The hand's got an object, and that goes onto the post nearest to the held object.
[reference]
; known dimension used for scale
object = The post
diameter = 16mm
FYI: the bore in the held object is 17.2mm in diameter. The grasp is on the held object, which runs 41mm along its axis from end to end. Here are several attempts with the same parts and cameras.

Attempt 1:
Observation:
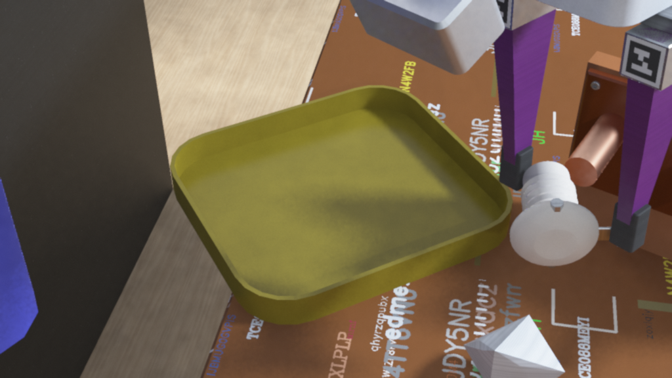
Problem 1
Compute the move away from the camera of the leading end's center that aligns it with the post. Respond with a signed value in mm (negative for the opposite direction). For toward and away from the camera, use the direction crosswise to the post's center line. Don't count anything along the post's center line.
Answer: 6.8
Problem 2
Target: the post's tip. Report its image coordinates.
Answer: (580, 172)
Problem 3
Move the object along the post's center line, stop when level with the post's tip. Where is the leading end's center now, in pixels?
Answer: (567, 149)
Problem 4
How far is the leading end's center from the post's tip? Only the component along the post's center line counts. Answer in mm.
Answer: 24.8 mm

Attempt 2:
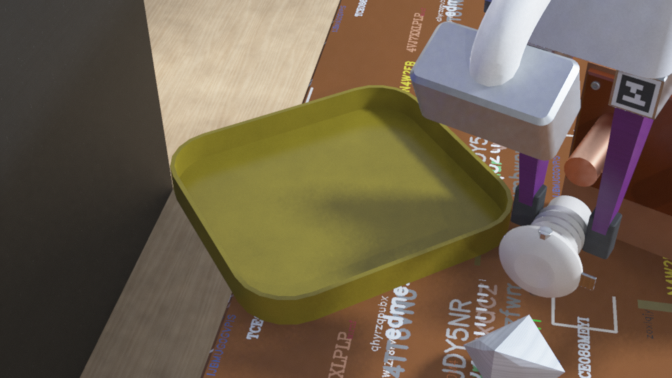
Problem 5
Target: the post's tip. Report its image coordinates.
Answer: (580, 172)
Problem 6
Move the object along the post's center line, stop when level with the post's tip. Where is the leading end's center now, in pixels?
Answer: (594, 179)
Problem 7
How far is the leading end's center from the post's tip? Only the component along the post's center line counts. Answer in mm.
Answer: 28.8 mm

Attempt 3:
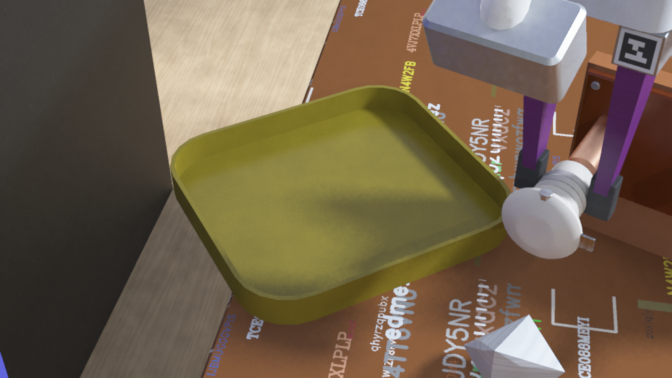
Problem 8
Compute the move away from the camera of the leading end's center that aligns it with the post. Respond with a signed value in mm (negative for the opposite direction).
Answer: 4.4
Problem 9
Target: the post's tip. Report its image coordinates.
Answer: (580, 172)
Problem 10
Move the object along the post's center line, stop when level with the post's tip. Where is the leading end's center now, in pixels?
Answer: (583, 165)
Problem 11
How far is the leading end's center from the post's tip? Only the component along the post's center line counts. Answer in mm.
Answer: 12.2 mm

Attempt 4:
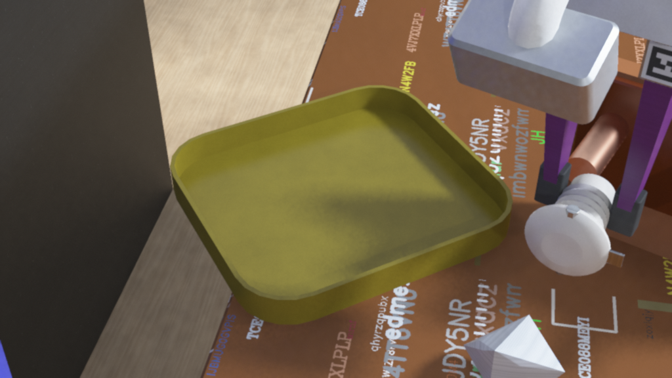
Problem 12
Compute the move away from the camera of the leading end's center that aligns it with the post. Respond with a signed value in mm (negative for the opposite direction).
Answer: 9.4
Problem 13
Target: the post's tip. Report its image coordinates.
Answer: (580, 172)
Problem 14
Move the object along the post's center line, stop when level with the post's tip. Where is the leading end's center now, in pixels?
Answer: (607, 170)
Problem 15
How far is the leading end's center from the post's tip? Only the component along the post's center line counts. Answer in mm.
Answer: 17.9 mm

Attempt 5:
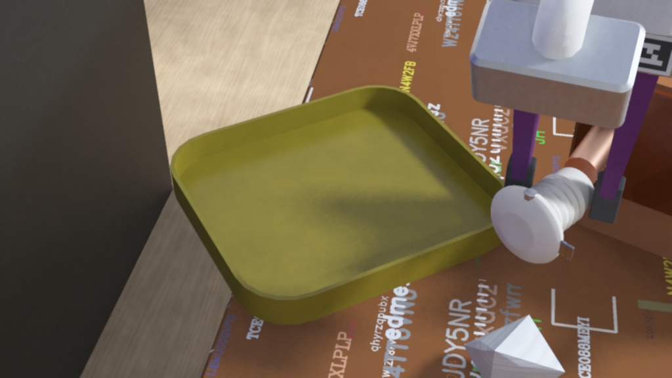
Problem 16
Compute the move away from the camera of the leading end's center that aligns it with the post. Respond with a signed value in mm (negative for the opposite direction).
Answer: 10.3
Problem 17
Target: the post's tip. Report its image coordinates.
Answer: (580, 172)
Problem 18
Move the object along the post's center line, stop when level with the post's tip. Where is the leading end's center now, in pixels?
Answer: (595, 160)
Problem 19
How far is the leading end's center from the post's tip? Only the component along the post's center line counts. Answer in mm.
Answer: 22.9 mm

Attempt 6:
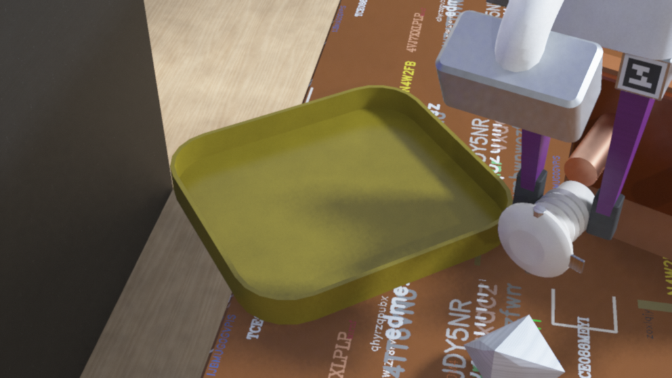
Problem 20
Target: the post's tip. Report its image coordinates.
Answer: (580, 172)
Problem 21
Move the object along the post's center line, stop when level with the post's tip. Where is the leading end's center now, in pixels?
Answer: (592, 178)
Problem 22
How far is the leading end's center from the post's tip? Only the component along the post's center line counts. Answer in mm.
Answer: 18.1 mm

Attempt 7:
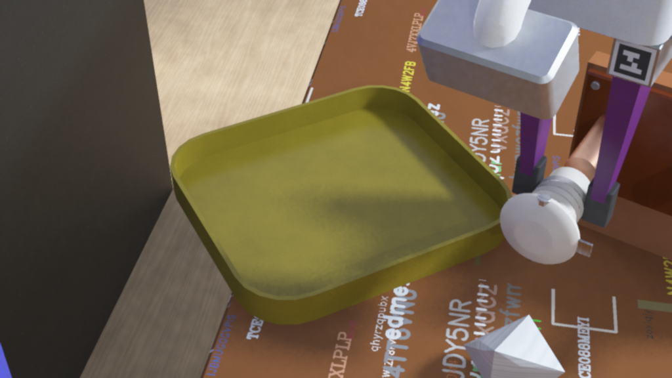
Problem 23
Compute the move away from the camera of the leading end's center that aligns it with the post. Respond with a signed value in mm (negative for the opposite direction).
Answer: 0.0
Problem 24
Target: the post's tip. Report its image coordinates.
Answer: (580, 172)
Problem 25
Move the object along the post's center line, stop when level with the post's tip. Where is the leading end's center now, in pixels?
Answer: (580, 172)
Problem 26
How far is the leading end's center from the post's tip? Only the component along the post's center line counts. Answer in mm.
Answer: 11.6 mm

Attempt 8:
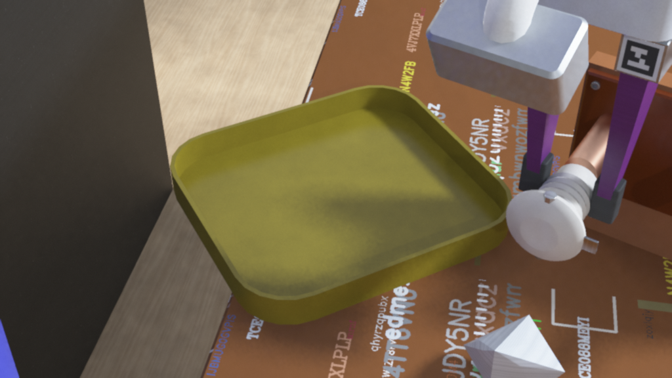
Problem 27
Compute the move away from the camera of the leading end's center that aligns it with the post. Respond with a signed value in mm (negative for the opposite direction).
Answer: 1.7
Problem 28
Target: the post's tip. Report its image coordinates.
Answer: (580, 172)
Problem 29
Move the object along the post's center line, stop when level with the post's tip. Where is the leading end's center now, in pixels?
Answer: (585, 171)
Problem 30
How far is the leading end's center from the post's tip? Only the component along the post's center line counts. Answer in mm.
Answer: 9.2 mm
